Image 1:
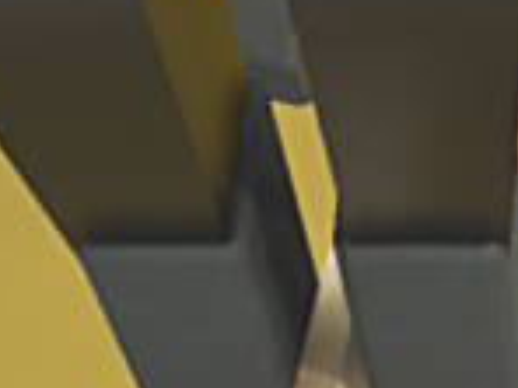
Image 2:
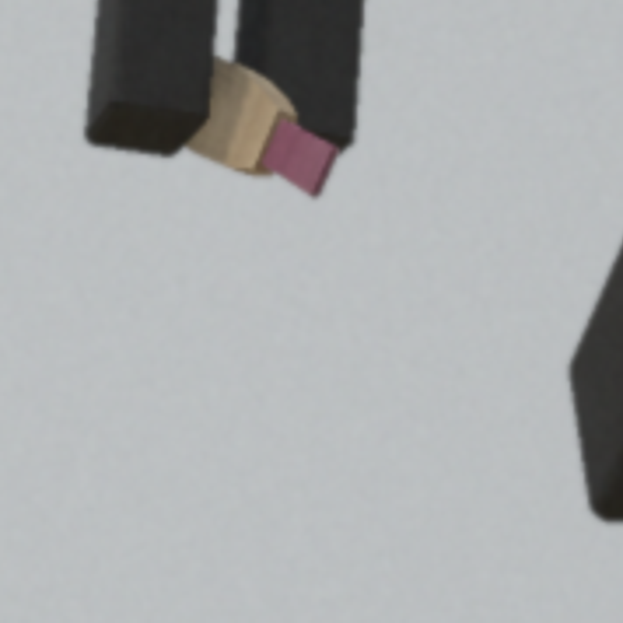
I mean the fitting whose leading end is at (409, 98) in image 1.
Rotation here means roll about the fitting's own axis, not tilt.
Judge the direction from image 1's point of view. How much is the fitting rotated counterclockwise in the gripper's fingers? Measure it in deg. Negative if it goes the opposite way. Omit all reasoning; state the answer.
13
